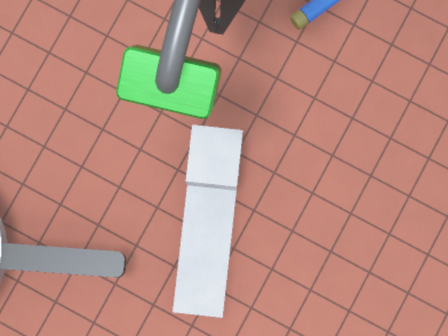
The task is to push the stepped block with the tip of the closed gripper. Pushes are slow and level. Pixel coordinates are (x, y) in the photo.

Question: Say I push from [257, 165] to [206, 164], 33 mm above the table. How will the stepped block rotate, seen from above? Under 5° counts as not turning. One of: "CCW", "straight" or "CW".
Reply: CCW

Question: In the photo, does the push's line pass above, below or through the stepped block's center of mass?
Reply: Above it

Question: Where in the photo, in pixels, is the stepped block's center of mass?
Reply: [210, 196]

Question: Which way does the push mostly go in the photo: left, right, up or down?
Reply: left
